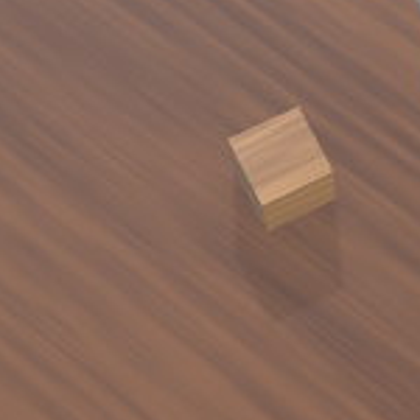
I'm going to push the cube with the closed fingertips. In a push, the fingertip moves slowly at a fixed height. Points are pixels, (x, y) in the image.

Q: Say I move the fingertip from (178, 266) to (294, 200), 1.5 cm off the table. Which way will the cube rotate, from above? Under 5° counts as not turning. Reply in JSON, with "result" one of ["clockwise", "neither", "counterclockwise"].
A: {"result": "counterclockwise"}

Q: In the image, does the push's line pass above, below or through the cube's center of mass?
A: Below it

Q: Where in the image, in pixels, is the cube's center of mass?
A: (282, 169)
